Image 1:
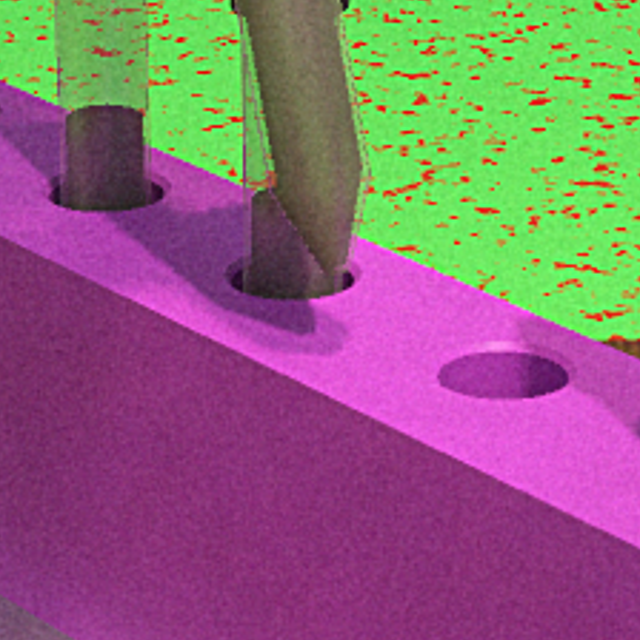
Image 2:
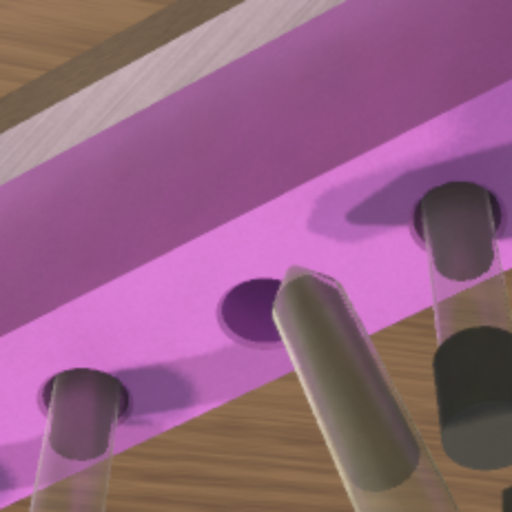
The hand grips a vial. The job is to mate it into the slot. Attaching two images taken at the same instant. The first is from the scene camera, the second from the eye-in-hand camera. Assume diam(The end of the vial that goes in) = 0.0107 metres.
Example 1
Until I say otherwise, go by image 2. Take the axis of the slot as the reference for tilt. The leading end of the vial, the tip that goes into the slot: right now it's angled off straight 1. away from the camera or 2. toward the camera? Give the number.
1
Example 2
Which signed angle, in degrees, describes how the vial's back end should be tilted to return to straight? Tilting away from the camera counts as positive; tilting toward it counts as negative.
+8.8°
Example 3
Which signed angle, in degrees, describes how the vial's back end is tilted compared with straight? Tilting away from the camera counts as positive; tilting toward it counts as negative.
-8.8°
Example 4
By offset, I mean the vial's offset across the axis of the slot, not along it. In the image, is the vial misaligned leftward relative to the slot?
No
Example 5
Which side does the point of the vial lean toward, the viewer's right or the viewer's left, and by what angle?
The viewer's left, 13.1°
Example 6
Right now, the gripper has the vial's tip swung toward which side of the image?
Left
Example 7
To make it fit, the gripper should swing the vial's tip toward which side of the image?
Right
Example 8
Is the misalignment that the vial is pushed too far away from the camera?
No
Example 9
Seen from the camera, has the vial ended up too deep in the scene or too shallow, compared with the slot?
Too shallow
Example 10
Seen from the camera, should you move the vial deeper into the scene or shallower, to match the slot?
Deeper
